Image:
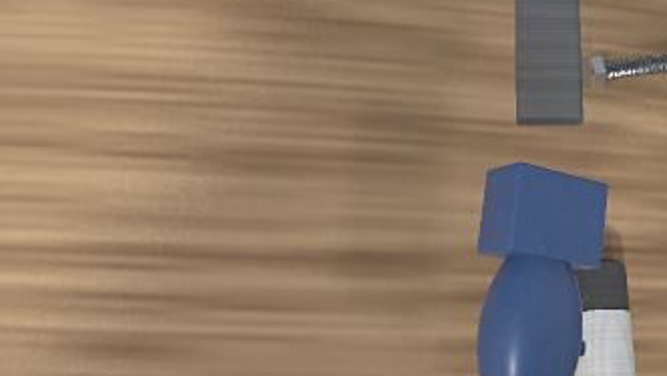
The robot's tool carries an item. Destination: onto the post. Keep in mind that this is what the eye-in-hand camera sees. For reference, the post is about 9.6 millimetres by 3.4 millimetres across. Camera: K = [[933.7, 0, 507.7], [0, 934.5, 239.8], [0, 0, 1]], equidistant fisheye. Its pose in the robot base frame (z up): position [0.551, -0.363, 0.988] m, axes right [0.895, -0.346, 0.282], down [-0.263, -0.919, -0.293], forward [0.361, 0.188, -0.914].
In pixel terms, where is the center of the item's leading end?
(548, 177)
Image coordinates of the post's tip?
(549, 121)
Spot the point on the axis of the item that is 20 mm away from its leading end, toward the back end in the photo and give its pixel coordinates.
(532, 314)
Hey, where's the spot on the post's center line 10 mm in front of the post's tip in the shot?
(550, 188)
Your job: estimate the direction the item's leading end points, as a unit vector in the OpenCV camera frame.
[0.12, -0.98, 0.14]
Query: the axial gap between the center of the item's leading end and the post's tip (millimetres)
7 mm
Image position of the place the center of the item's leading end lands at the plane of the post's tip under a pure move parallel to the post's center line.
(547, 130)
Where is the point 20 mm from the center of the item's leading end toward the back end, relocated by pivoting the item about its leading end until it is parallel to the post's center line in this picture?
(550, 313)
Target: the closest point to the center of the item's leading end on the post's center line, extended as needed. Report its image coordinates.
(550, 169)
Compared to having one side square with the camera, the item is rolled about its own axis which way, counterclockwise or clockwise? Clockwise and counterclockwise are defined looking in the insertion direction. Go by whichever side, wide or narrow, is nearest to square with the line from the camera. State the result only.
clockwise
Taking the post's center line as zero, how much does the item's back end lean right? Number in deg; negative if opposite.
-7
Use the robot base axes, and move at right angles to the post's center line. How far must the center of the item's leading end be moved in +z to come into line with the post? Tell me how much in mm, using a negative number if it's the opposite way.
+4
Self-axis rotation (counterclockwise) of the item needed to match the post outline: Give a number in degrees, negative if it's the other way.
+32
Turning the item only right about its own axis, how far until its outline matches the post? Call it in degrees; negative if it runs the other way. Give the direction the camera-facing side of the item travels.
-32
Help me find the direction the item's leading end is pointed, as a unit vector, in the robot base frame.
[0.42, 0.89, 0.19]
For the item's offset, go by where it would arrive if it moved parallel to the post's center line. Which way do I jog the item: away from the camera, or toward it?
toward
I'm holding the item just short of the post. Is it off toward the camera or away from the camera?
It's off away from the camera.
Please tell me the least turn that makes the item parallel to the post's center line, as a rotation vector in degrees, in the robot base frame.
[-6, 2, 5]
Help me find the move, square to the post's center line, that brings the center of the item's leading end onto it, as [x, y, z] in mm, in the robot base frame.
[-0.9, 0.0, 3.7]
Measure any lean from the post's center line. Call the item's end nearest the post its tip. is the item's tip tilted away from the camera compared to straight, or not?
no
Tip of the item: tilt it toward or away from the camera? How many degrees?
Away, 5°
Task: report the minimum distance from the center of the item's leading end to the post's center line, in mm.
4 mm
